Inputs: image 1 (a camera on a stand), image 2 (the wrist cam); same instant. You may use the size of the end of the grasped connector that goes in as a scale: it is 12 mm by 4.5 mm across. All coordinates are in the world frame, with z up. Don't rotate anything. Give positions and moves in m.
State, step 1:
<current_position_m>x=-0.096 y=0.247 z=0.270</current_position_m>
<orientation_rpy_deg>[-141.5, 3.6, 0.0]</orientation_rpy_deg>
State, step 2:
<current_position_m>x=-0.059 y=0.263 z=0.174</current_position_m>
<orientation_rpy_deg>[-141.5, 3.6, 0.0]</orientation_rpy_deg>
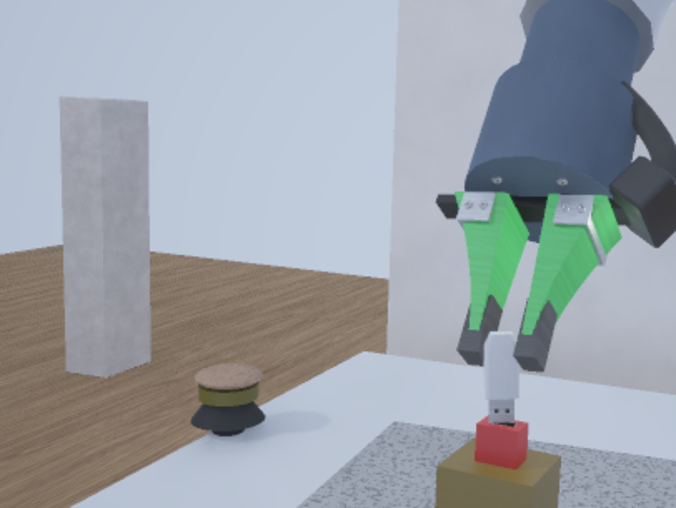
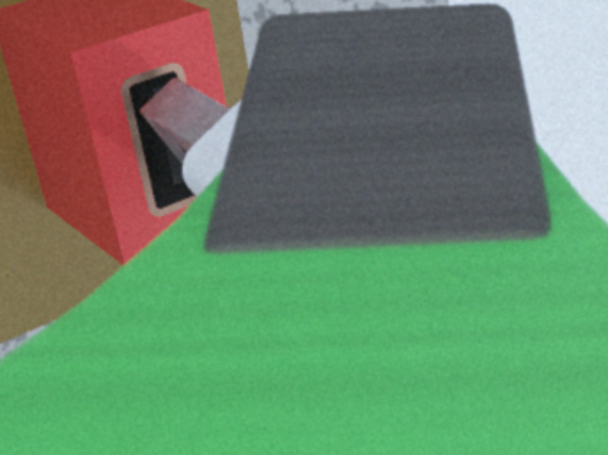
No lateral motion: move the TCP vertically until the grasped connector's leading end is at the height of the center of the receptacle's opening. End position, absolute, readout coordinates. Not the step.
x=-0.059 y=0.263 z=0.172

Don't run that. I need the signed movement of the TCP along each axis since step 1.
x=0.037 y=0.016 z=-0.096

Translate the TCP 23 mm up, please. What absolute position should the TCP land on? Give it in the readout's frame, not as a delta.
x=-0.059 y=0.263 z=0.197
